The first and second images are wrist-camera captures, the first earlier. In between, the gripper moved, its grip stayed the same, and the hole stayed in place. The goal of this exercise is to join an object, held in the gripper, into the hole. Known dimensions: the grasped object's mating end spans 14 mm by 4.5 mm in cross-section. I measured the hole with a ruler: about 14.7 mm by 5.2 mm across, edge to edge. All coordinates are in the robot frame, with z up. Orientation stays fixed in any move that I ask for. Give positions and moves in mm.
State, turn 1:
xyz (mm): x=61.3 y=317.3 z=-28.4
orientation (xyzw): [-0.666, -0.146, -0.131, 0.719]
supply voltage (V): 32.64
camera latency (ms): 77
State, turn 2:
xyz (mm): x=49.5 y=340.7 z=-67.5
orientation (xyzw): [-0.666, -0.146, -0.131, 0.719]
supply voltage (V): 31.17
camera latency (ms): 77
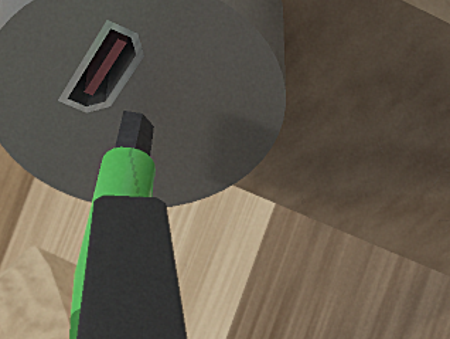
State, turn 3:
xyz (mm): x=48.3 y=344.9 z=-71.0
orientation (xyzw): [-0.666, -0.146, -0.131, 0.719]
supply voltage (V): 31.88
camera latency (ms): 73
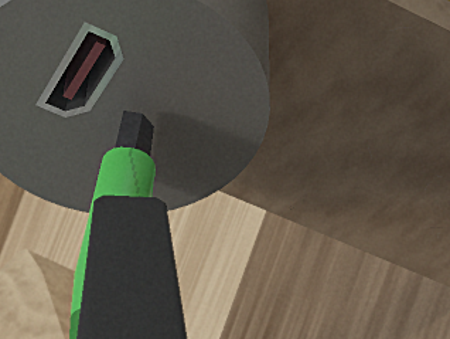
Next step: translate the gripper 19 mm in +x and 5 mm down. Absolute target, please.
x=67.3 y=344.9 z=-76.0
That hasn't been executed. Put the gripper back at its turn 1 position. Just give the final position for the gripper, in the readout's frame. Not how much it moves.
x=61.3 y=317.3 z=-28.4
